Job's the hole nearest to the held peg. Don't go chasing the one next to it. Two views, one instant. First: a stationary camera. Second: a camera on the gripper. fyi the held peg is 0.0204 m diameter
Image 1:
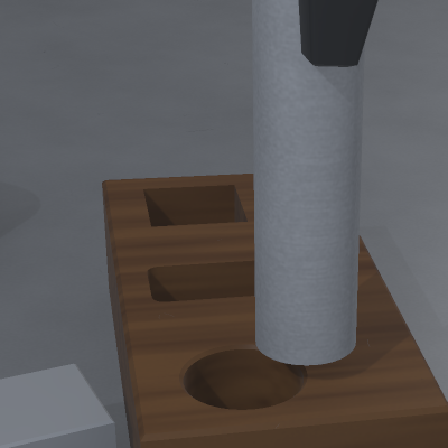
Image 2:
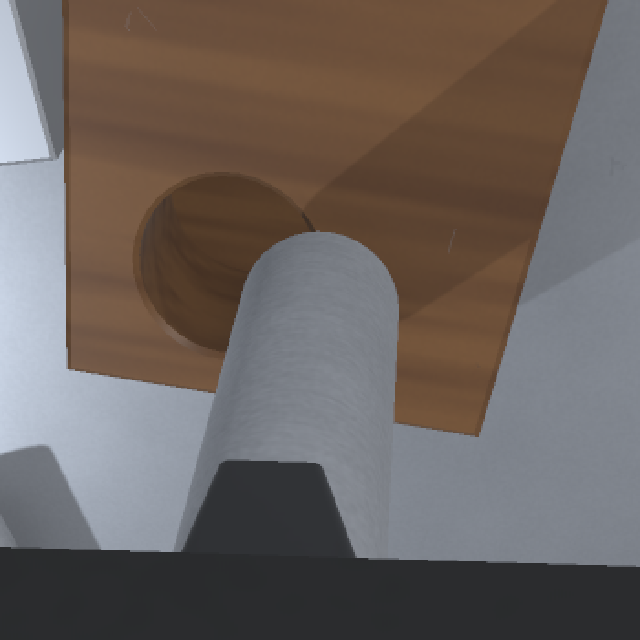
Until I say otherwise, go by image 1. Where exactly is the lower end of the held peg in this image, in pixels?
(305, 340)
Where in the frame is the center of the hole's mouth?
(243, 375)
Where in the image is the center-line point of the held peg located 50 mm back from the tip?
(308, 104)
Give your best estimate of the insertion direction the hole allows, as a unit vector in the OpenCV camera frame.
[-0.06, 0.87, 0.49]
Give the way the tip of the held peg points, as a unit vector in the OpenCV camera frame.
[-0.05, 0.88, 0.47]
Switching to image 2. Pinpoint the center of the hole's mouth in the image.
(228, 272)
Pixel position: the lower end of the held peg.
(319, 310)
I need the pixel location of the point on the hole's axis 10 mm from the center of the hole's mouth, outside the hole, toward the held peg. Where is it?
(218, 307)
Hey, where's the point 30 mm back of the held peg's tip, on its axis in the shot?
(300, 433)
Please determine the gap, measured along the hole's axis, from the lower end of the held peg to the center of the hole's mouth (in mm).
7 mm
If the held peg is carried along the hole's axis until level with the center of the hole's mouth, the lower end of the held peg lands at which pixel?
(323, 286)
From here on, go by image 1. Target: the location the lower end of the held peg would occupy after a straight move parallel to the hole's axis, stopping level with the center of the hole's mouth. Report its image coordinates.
(305, 369)
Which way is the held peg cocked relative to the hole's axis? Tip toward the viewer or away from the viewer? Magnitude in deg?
Toward, 1.0°
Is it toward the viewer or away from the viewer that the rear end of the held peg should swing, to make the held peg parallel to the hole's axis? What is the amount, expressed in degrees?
Toward, 1.0°
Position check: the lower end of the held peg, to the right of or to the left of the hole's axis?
Right
